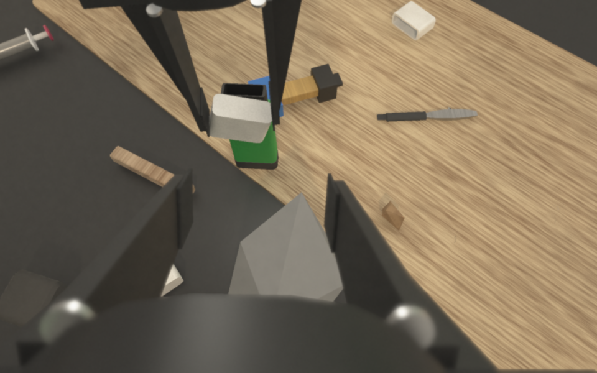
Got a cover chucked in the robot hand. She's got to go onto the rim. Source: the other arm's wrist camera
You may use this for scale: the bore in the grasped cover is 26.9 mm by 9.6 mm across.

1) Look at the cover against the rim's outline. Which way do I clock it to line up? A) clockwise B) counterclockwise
A
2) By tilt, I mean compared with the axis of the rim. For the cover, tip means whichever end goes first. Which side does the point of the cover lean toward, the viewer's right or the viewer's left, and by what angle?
The viewer's left, 17°
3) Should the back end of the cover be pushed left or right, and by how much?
Left, 17°
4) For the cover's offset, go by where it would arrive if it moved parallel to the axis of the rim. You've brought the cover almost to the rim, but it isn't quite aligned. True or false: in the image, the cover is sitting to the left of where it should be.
True
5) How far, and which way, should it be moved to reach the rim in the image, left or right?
9 mm right
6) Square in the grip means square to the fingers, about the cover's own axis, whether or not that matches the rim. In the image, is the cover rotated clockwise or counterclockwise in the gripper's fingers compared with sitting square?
clockwise
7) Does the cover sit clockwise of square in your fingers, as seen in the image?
Yes
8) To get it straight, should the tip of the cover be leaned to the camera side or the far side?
Lean it 6° to the camera side.
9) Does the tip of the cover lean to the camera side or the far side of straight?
It leans to the far side, by 6°.
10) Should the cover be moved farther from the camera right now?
Yes
